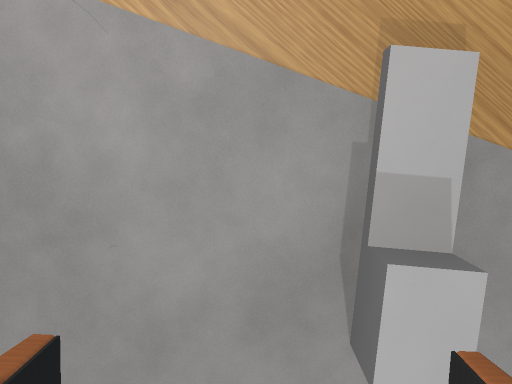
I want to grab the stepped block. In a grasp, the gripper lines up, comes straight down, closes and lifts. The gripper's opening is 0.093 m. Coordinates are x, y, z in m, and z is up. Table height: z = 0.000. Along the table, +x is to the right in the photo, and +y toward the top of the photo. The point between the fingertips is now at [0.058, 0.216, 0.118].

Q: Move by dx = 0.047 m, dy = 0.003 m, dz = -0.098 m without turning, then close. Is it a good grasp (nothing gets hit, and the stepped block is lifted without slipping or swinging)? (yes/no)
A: no

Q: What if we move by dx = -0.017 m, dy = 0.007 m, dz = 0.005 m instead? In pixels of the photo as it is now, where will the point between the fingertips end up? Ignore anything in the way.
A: [178, 357]

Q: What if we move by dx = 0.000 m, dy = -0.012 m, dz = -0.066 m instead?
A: [256, 312]

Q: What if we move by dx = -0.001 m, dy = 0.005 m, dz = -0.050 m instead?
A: [252, 285]

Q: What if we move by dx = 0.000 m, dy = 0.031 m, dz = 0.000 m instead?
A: [253, 248]

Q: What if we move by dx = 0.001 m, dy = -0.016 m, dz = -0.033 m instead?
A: [258, 364]
